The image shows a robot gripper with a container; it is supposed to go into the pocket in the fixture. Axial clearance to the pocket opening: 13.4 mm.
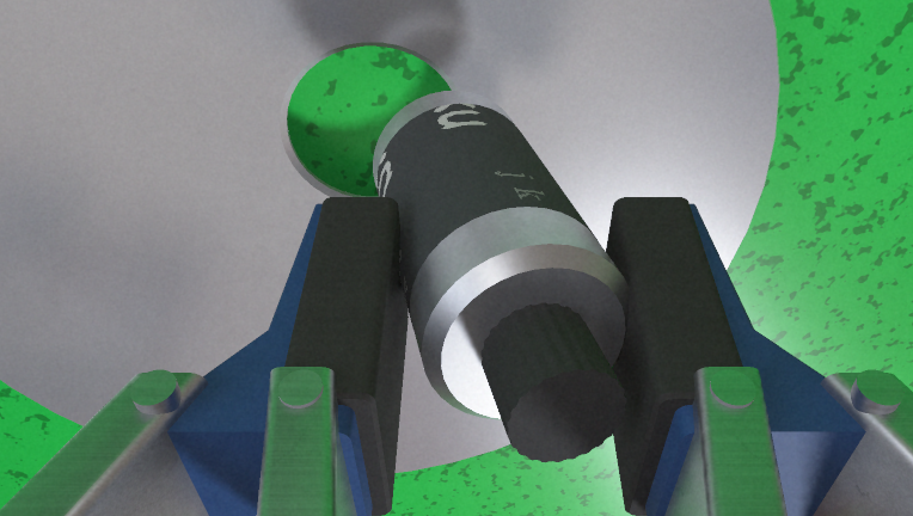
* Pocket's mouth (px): (375, 130)
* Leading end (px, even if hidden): (446, 158)
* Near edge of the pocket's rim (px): (366, 48)
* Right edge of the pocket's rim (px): (461, 125)
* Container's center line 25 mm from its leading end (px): (478, 226)
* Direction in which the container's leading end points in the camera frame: [-0.23, -0.52, 0.82]
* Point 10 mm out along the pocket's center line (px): (375, 157)
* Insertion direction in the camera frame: [-0.11, -0.61, 0.78]
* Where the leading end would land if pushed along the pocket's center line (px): (441, 123)
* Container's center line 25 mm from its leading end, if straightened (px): (459, 241)
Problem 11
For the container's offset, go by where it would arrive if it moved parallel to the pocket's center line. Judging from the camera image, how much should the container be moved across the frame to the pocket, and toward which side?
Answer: 13.1 mm toward the left
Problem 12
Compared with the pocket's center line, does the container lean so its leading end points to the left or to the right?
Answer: Left
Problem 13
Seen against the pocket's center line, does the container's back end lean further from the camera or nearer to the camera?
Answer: Nearer
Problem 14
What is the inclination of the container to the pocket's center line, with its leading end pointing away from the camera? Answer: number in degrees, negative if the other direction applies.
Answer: 6
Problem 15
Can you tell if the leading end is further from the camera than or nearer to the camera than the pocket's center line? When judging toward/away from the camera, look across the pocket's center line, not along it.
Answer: Nearer
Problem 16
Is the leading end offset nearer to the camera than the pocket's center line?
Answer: Yes
